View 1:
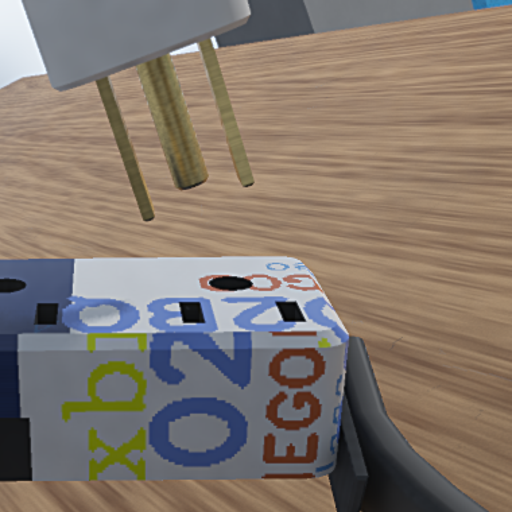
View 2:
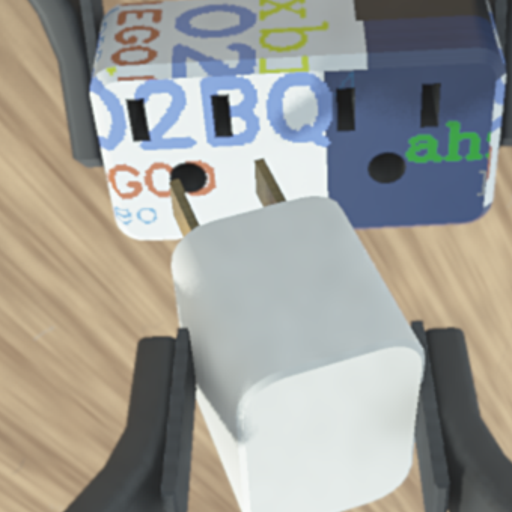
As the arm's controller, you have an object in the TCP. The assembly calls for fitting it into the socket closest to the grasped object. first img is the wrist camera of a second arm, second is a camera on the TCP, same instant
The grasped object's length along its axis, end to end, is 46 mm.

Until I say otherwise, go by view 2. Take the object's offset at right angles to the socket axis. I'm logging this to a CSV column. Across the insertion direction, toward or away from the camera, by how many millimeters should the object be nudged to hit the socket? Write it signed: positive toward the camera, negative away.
1.1
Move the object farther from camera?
No
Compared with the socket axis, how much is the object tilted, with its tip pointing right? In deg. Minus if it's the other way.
-20
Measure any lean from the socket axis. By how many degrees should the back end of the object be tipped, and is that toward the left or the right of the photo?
20°, toward the left.
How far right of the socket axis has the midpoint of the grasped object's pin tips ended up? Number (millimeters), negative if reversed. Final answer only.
5.9
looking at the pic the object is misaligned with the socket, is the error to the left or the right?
to the right
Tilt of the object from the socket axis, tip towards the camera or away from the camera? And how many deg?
2° towards
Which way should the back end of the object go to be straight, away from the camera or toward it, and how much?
Toward the camera, 2 degrees.
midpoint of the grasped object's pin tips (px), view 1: [195, 192]
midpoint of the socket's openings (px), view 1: [236, 298]
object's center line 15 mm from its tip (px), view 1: [158, 78]
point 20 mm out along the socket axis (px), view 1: [243, 147]
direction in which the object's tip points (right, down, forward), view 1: [0.34, 0.88, 0.32]
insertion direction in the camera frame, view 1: [0.01, 0.90, 0.43]
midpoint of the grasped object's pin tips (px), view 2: [219, 211]
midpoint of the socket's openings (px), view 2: [184, 146]
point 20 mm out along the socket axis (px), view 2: [177, 229]
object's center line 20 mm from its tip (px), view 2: [264, 304]
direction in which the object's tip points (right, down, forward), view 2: [-0.35, -0.74, 0.58]
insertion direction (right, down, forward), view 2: [-0.02, -0.74, 0.67]
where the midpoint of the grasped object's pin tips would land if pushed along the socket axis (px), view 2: [221, 155]
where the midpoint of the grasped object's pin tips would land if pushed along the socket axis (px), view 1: [192, 293]
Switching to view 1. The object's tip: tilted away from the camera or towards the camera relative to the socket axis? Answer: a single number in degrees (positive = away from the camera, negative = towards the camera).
-3
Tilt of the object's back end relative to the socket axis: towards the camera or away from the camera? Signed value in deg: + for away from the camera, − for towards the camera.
3
